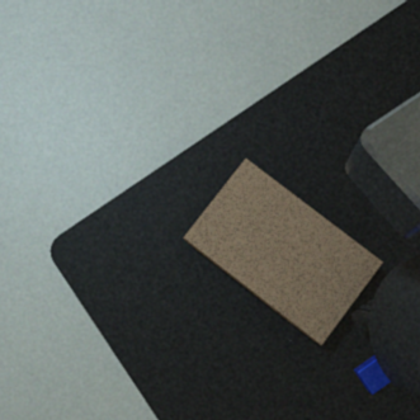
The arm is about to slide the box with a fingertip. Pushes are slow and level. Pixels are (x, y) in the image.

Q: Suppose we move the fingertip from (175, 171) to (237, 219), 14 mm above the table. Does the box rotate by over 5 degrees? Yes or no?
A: No
